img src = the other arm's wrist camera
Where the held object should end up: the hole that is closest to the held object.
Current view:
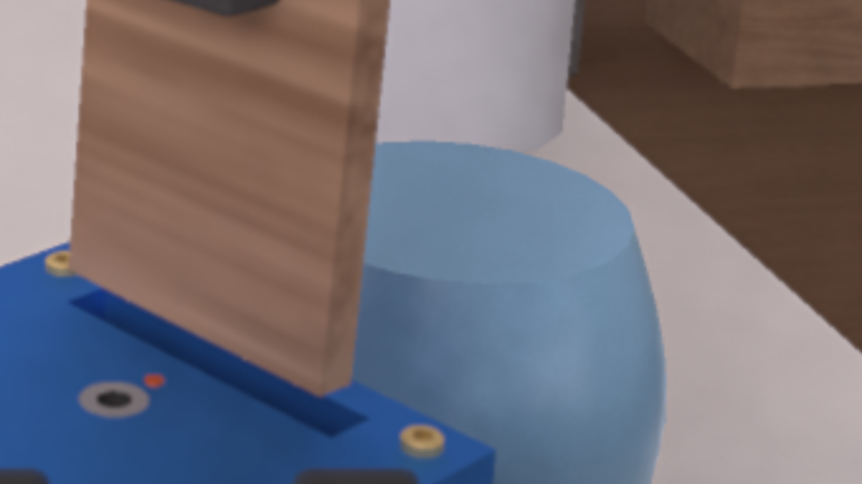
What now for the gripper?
Tilt the held object's top 2.3° towards the camera, pivoting on its leading end. Move the held object 1.1 mm right and 1.5 mm towards the camera. Then guide it straight in.
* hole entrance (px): (210, 357)
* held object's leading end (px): (202, 325)
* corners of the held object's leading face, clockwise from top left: (68, 270), (98, 261), (350, 385), (319, 397)
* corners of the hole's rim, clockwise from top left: (66, 301), (105, 286), (370, 418), (331, 438)
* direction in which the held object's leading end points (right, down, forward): [-0.08, 0.97, 0.25]
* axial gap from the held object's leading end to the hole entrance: 3.2 mm
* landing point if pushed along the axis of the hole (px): (201, 350)
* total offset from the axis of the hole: 1.8 mm
